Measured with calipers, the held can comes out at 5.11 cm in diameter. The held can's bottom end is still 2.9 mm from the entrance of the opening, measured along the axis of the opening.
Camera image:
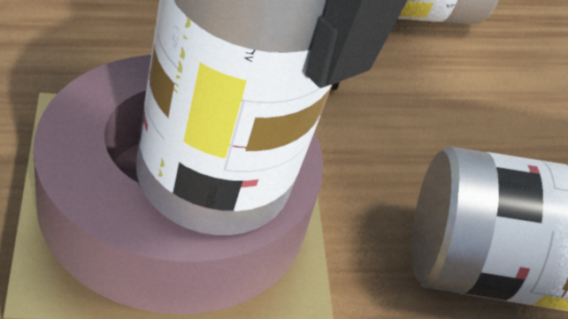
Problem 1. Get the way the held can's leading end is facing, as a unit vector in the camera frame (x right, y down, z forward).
[-0.13, 0.57, 0.81]
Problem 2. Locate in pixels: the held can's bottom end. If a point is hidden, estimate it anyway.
[213, 174]
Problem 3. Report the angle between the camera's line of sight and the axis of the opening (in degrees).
46°
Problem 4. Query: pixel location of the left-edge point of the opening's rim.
[105, 126]
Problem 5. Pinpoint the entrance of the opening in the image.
[181, 137]
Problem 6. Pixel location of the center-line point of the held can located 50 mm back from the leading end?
[241, 64]
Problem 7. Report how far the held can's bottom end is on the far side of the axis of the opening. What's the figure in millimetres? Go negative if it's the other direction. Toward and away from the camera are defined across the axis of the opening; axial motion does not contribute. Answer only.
-17.8
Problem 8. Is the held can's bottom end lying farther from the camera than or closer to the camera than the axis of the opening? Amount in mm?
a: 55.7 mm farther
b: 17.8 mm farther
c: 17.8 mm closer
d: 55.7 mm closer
c
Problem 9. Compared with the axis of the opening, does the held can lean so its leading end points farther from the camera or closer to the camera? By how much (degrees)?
farther, 5°
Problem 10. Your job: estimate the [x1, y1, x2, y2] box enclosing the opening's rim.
[104, 86, 258, 195]
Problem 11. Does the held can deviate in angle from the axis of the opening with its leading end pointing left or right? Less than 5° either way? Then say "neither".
neither
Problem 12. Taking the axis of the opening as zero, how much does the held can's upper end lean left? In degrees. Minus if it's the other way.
-3
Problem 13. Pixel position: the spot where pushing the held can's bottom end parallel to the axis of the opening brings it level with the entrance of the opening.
[212, 180]
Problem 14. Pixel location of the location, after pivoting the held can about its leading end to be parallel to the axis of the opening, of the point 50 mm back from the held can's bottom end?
[233, 53]
